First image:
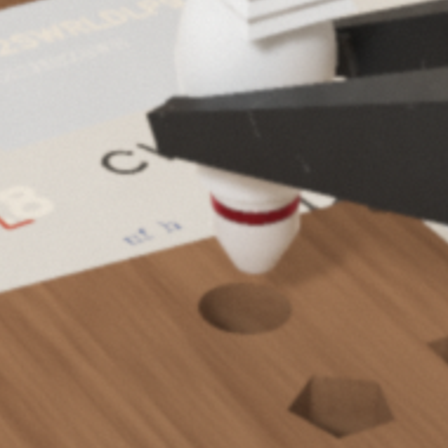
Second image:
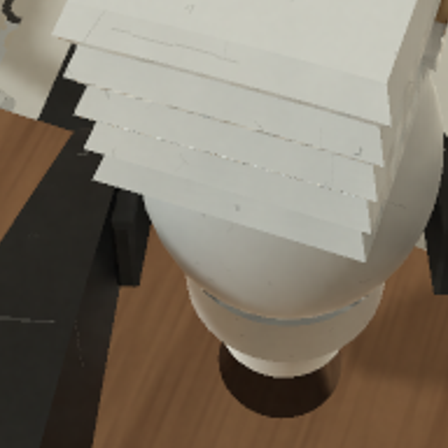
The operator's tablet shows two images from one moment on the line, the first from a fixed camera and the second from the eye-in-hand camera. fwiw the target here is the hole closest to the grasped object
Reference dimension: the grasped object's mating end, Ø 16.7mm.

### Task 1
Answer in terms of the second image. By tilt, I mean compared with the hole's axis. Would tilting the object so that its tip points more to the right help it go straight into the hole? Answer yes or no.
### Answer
no
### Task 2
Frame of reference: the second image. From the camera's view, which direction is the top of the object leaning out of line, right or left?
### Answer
Left
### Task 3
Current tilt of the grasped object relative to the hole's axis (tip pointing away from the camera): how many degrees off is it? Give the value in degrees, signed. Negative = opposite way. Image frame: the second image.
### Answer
+1
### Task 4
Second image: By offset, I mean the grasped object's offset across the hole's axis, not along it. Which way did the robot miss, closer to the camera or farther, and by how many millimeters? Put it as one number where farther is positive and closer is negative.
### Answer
-2.5 mm
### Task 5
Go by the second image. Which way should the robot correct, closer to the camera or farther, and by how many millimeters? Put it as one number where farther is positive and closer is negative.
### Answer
+2.5 mm
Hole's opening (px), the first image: [245, 308]
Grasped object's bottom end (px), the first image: [255, 260]
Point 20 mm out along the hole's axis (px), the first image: [249, 220]
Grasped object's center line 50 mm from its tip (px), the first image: [256, 28]
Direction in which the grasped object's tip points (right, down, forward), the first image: [-0.02, 0.79, 0.61]
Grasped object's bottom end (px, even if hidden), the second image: [283, 342]
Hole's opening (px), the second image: [280, 359]
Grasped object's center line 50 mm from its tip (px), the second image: [290, 122]
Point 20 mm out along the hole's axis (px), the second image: [293, 301]
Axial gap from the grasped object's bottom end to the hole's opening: 12.3 mm
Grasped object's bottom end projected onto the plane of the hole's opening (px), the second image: [275, 374]
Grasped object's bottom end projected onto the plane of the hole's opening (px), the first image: [252, 314]
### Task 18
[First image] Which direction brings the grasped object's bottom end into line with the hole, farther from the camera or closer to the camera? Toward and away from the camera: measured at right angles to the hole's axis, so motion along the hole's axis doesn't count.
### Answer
Farther
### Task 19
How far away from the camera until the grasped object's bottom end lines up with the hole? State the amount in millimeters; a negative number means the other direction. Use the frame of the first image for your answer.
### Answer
+2.1
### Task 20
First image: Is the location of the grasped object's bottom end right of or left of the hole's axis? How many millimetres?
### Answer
Right, 1.4 mm
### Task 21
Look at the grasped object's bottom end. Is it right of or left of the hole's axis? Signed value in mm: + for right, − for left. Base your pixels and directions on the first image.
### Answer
+1.4
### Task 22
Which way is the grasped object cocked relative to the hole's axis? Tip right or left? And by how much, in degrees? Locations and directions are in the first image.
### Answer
Right, 2°
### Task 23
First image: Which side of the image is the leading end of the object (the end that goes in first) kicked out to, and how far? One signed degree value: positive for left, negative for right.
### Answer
-2°
